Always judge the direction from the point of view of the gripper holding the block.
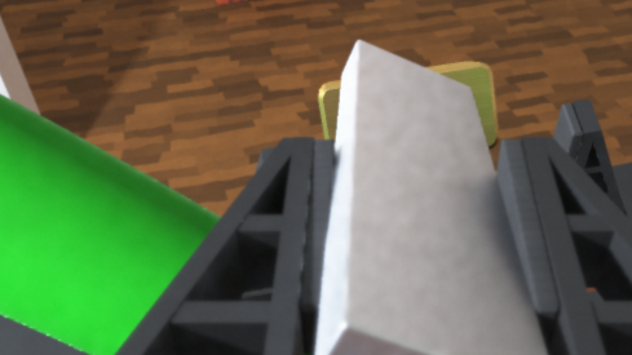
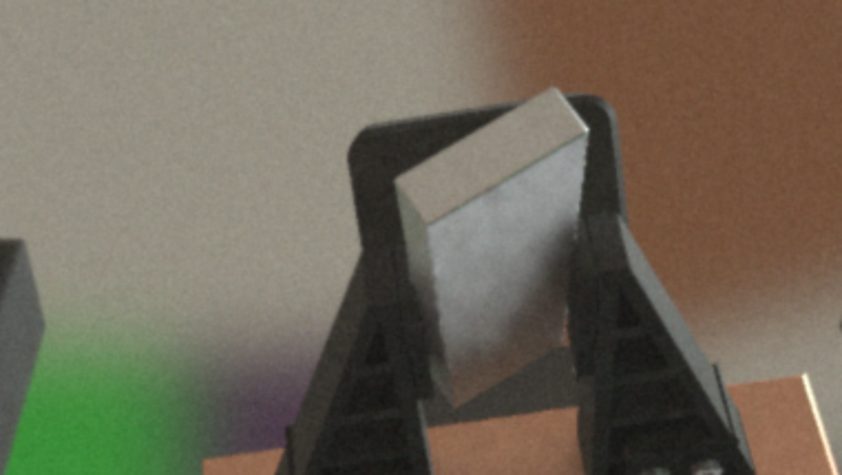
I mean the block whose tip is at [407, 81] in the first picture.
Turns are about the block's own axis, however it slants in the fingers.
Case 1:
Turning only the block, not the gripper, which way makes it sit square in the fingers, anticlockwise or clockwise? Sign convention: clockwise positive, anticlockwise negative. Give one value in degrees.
-24
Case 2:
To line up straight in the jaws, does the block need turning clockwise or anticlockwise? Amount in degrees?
Anticlockwise, 24°
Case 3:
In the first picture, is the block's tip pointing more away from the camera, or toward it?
Away
